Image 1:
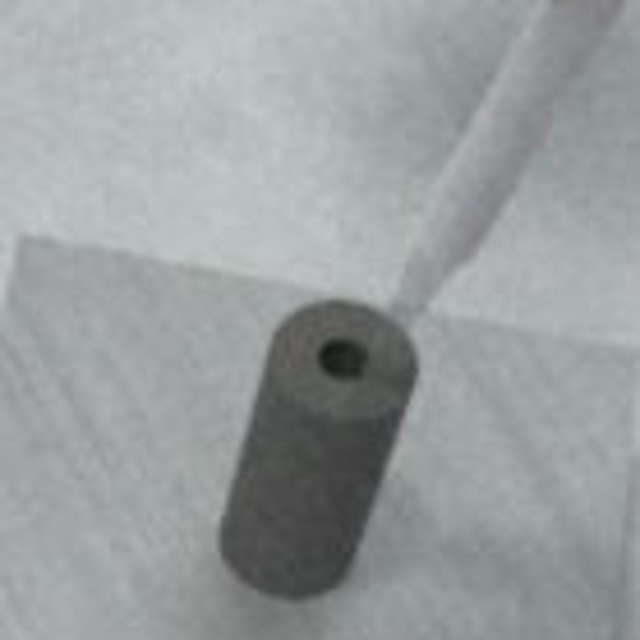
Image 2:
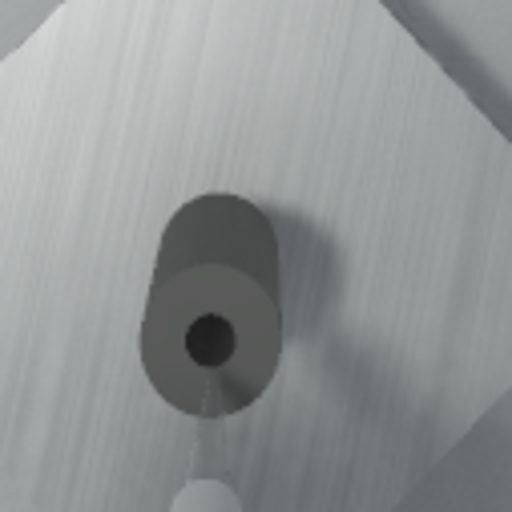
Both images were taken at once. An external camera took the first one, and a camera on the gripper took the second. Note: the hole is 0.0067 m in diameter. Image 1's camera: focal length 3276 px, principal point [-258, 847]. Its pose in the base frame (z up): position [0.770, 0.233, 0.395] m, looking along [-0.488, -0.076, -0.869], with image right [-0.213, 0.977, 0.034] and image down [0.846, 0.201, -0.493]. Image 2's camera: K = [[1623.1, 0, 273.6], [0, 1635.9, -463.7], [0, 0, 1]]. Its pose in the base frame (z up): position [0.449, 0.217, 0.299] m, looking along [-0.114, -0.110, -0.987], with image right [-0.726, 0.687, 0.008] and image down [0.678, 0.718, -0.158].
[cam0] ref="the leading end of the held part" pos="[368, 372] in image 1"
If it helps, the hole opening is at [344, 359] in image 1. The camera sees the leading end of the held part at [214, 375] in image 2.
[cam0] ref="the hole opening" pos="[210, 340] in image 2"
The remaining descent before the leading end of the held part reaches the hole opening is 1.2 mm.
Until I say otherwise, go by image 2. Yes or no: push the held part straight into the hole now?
No. Tilt the held part's tail end 9° closer to the camera, pivoting on its tip. Shift the held part 0.9 mm left and 3.8 mm closer to the camera. Then slide it straight in.
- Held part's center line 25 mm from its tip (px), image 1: [431, 264]
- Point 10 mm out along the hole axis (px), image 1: [359, 308]
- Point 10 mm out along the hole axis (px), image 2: [208, 366]
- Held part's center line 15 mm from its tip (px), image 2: [210, 438]
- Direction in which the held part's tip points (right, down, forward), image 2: [-0.01, 0.00, 1.00]
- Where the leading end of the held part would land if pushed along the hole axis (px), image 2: [214, 371]
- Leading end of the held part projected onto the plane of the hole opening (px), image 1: [366, 377]
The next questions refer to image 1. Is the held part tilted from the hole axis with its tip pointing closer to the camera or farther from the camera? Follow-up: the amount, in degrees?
5° farther
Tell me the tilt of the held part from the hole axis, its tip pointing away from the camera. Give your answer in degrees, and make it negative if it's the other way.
5
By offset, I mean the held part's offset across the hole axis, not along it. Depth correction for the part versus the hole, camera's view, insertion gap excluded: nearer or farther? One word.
farther
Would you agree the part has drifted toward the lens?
Yes
